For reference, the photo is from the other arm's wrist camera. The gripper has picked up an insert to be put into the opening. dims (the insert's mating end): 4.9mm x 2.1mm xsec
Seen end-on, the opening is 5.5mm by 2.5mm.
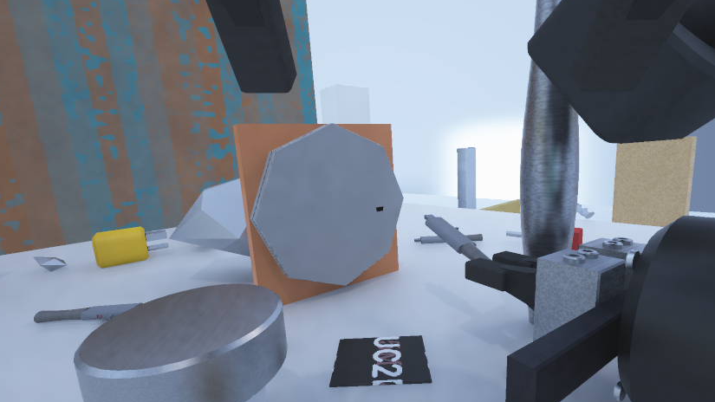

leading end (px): (427, 216)
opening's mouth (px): (379, 209)
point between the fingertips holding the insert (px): (486, 264)
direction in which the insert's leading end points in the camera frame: [-0.43, -0.44, 0.79]
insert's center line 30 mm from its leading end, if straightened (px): (472, 223)
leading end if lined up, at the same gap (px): (419, 215)
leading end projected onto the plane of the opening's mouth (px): (387, 209)
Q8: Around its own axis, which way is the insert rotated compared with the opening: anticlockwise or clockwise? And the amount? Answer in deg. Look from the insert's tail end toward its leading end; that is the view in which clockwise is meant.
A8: Can't tell exactly from this view: probably between 24 degrees clockwise and 12 degrees anticlockwise. I'd look again from closer, or from another side.
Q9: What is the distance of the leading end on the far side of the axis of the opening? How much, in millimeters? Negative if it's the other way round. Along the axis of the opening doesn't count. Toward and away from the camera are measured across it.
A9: 6.0
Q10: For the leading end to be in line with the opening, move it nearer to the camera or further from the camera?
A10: nearer
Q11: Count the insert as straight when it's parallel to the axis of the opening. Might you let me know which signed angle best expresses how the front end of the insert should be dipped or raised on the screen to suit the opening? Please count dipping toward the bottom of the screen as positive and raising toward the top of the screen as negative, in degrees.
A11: +21°
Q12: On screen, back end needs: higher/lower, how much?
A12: Higher, 21°
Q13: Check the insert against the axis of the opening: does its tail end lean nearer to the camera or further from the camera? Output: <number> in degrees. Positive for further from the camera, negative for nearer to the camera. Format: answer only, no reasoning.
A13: -3
